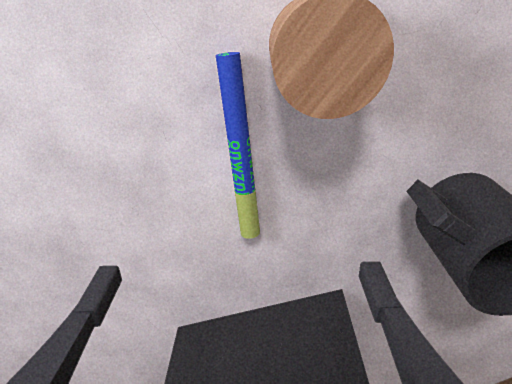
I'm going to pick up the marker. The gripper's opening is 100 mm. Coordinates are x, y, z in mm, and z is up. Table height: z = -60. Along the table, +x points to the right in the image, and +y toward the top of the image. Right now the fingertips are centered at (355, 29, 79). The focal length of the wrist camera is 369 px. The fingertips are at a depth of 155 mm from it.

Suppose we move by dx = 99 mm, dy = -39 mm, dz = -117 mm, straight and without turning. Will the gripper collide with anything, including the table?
Yes.

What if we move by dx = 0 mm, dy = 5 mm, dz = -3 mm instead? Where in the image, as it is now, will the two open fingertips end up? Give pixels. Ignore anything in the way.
(121, 260) and (358, 256)

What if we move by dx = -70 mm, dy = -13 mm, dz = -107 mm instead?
(73, 185) and (217, 182)

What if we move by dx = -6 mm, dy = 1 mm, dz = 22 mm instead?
(84, 310) and (356, 307)

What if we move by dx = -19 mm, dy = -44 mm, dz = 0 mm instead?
(96, 344) and (306, 341)

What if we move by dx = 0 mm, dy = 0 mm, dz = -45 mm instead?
(149, 216) and (338, 212)

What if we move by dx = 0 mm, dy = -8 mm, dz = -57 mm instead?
(156, 217) and (332, 213)

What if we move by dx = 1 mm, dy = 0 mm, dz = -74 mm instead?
(162, 191) and (330, 188)

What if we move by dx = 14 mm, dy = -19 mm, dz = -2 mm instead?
(160, 303) and (384, 300)
